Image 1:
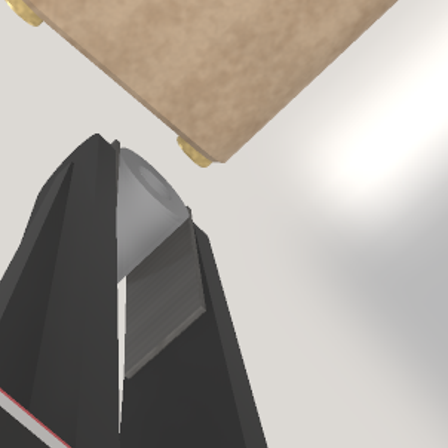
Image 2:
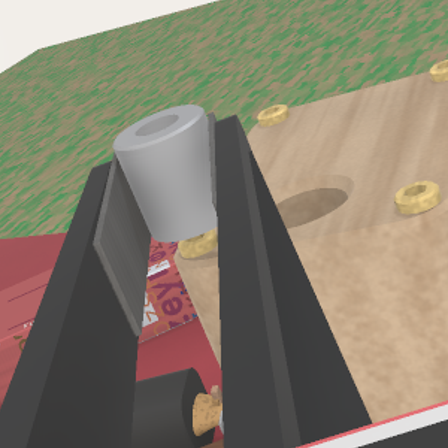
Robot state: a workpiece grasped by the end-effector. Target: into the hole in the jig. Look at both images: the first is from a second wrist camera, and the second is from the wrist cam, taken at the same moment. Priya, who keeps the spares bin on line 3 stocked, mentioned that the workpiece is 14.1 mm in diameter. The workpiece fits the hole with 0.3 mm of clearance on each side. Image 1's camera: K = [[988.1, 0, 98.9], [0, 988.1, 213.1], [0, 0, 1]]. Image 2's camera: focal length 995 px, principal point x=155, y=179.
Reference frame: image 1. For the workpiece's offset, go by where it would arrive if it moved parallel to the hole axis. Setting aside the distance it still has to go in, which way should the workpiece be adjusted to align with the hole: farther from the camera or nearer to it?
Farther

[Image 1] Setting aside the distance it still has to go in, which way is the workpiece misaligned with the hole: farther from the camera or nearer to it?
Nearer

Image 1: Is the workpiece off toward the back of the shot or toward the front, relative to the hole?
Toward the front

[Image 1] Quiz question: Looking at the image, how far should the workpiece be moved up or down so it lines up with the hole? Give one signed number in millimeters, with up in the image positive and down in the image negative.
+16.4 mm
